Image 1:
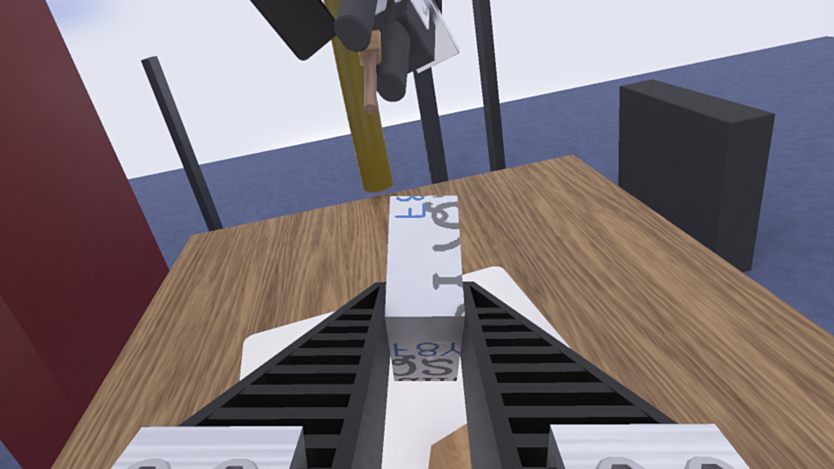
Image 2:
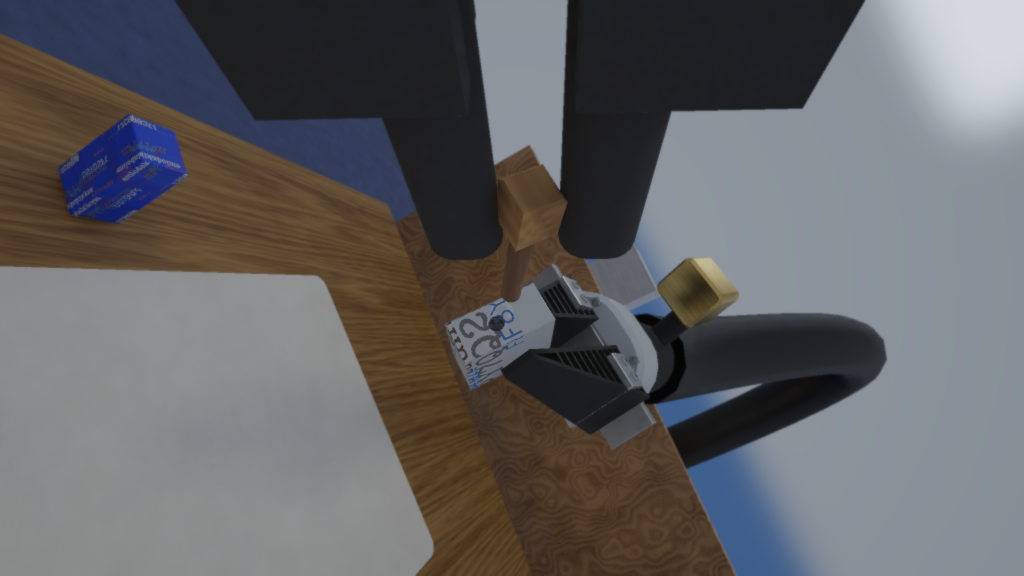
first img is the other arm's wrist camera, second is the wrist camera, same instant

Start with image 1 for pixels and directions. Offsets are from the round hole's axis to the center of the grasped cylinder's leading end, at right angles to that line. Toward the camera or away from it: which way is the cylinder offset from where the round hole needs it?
Away

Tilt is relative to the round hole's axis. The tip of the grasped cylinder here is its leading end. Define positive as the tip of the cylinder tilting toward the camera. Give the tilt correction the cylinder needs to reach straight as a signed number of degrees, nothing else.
4

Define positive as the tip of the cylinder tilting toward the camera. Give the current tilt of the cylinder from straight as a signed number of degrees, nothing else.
-4

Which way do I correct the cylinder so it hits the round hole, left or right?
right

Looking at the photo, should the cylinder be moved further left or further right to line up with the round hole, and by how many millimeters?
Further right, 17 mm

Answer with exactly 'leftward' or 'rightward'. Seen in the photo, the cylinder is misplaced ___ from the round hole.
leftward

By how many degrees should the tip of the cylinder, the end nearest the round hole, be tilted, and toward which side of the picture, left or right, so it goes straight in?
3° to the left
